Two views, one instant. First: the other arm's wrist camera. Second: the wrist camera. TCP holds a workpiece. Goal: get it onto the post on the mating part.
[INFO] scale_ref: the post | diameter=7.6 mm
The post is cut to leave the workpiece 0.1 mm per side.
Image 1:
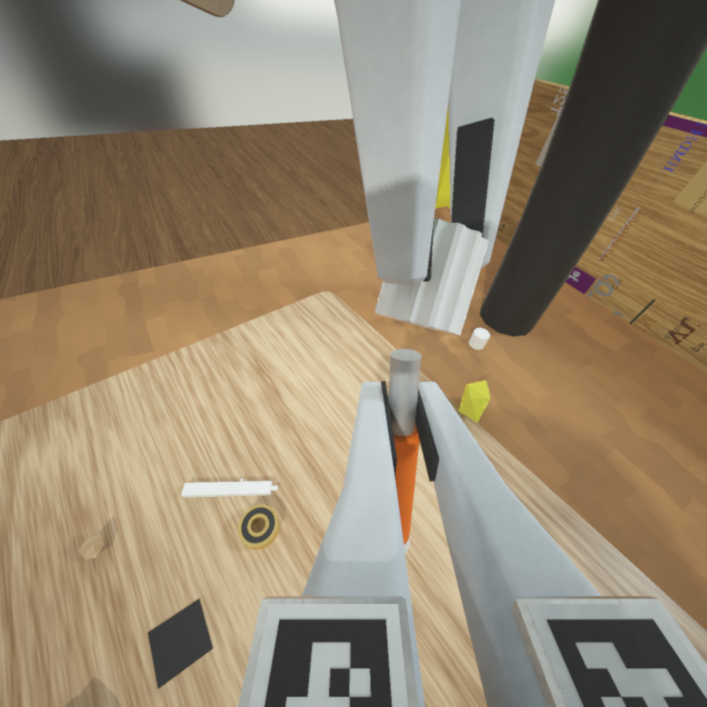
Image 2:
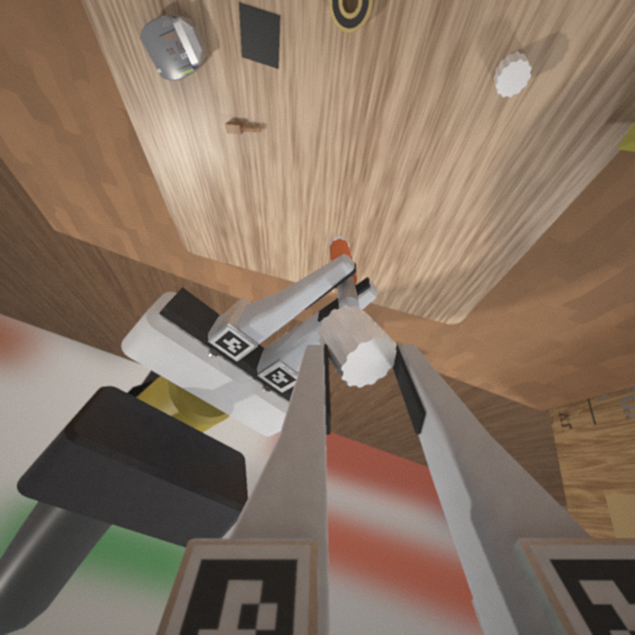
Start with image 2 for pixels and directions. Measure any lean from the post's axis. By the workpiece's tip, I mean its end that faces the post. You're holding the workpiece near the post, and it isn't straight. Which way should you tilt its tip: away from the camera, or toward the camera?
away

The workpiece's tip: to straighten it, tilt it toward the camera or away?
Away, by 4°.

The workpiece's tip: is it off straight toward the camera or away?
Toward, by 4°.

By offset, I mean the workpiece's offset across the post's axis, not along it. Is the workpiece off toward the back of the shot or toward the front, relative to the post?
Toward the back

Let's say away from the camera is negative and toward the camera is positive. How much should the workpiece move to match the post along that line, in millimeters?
+3.4 mm

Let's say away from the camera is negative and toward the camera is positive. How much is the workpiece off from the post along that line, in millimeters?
-3.4 mm

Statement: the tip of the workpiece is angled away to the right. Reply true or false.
false

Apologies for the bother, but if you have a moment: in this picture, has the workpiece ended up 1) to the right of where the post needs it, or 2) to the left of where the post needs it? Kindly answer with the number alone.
2

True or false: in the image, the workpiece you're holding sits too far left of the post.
True

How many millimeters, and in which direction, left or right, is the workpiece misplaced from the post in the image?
3.4 mm, left
